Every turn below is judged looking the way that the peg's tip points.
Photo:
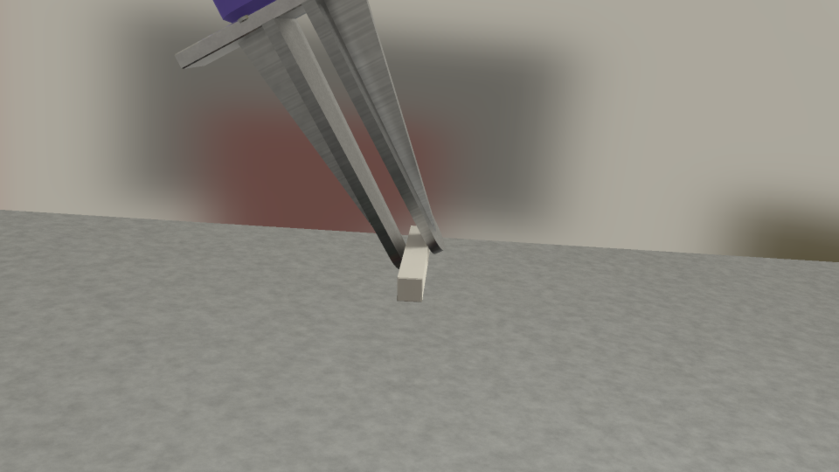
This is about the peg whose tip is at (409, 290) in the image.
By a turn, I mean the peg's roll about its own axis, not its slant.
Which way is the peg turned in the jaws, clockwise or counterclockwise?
Counterclockwise
